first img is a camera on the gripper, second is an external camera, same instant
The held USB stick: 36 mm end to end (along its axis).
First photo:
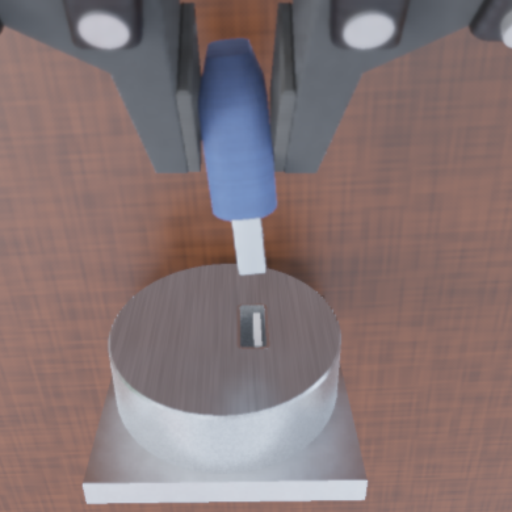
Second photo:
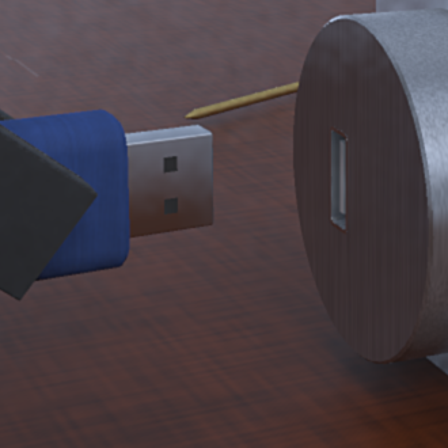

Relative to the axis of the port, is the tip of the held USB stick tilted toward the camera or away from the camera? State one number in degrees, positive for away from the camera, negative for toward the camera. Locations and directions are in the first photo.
0

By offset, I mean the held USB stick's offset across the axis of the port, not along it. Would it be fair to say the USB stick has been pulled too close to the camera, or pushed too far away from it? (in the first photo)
pulled

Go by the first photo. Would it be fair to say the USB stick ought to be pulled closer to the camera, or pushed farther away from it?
pushed

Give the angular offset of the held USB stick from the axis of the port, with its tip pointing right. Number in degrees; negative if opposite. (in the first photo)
5
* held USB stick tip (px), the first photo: (251, 255)
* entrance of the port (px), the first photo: (252, 325)
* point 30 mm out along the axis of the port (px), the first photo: (251, 185)
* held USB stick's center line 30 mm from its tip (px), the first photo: (232, 86)
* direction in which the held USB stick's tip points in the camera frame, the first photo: [0.11, 0.88, 0.47]
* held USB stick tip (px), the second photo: (206, 174)
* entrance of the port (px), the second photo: (338, 180)
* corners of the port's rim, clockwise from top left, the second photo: (331, 129), (346, 138), (346, 230), (331, 220)
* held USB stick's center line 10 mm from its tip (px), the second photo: (130, 185)
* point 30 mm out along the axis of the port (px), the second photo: (111, 207)
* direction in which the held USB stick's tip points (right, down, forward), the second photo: [0.84, -0.09, 0.53]
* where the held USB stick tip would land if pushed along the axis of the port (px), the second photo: (339, 159)
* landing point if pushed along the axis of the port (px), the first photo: (252, 335)

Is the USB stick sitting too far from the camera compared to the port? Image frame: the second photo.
No

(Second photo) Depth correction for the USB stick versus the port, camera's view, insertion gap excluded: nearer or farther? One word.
farther

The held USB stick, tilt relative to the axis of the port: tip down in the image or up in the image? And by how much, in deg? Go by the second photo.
up, 1°
